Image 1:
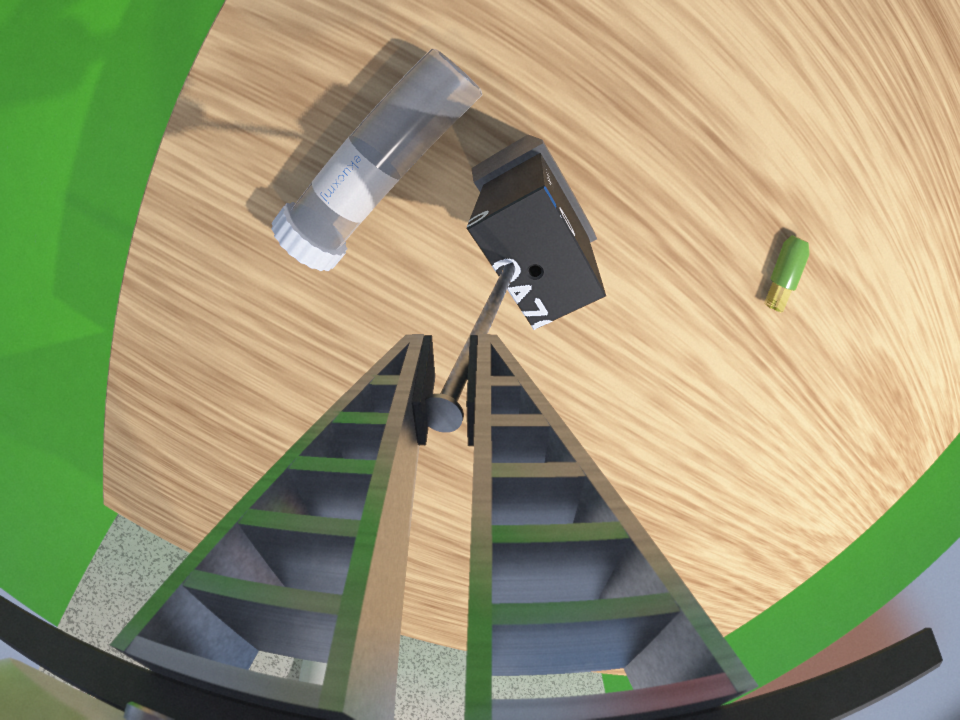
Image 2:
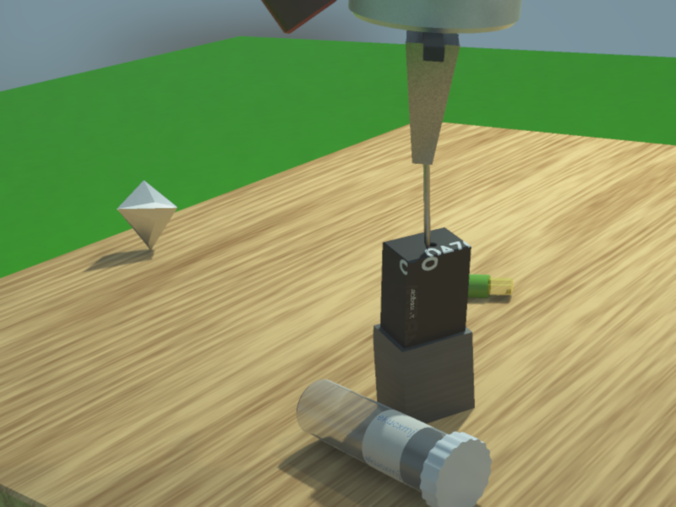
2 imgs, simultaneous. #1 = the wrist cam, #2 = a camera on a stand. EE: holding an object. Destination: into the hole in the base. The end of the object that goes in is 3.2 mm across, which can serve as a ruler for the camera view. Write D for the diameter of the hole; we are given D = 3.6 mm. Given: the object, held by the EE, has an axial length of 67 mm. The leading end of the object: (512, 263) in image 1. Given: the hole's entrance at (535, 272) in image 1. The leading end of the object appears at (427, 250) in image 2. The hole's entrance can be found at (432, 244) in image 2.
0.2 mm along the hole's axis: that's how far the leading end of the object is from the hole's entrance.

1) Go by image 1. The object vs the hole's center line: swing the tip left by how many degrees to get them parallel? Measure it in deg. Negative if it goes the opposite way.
+7
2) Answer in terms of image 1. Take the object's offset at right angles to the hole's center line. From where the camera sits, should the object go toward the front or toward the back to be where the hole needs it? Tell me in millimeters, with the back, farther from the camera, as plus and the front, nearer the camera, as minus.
+2.5 mm
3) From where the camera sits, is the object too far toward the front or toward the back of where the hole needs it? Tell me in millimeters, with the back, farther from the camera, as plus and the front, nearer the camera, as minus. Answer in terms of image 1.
-2.5 mm
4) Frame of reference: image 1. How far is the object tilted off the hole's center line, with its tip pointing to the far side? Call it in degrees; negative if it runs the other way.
+3
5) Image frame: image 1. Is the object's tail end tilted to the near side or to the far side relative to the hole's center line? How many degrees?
3° to the near side
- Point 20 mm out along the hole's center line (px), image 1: (535, 306)
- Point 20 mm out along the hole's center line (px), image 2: (434, 208)
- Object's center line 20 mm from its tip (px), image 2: (427, 216)
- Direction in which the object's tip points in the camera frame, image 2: [0.06, 0.82, 0.57]
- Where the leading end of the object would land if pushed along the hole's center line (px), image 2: (427, 250)
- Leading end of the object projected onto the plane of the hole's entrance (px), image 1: (512, 262)
